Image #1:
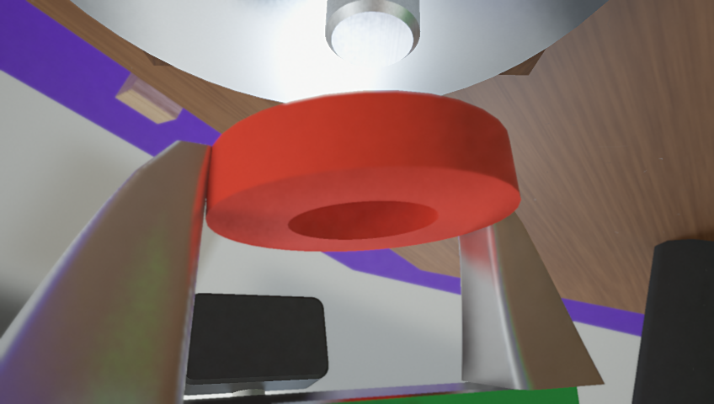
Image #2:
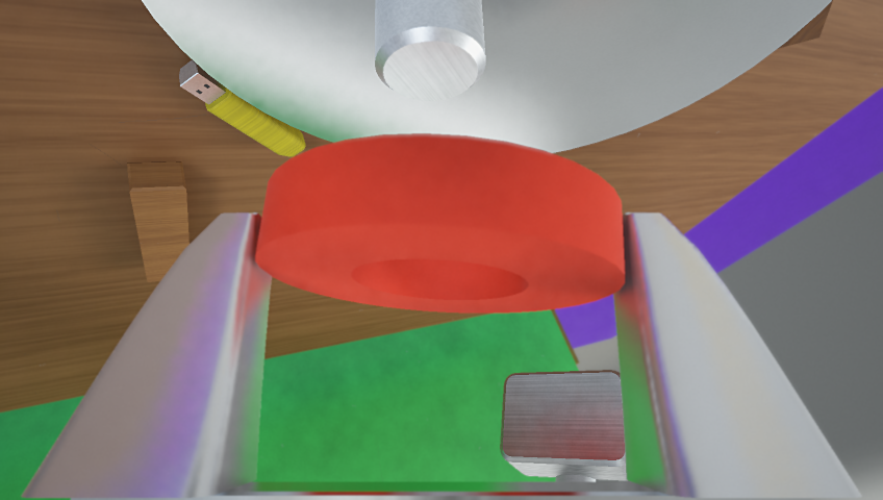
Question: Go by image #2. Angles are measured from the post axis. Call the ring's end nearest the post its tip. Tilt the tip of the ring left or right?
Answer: Left

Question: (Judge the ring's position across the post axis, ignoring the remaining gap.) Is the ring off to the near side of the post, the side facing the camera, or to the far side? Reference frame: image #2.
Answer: near

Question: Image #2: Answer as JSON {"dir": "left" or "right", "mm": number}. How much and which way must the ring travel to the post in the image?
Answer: {"dir": "left", "mm": 2}

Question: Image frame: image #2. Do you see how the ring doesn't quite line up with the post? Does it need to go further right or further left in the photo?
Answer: It needs to go further left.

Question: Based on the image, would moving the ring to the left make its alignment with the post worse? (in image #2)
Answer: No
